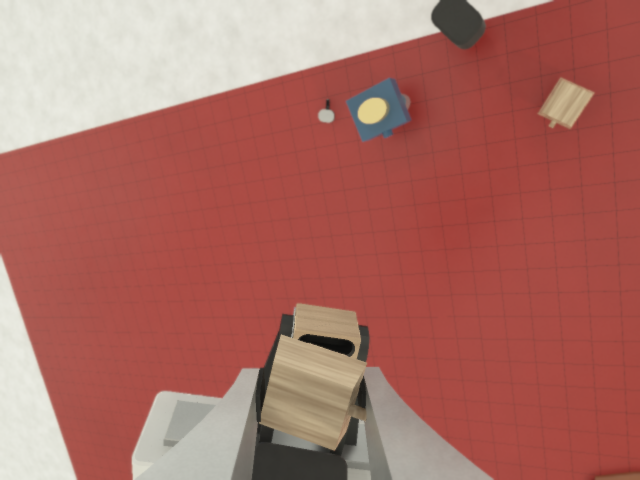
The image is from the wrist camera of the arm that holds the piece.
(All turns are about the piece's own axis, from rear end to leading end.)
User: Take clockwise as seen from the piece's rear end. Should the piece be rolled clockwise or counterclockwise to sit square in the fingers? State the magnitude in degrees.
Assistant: Counterclockwise, 13.9°
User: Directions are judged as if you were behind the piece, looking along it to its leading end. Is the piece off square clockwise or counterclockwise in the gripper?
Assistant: Clockwise
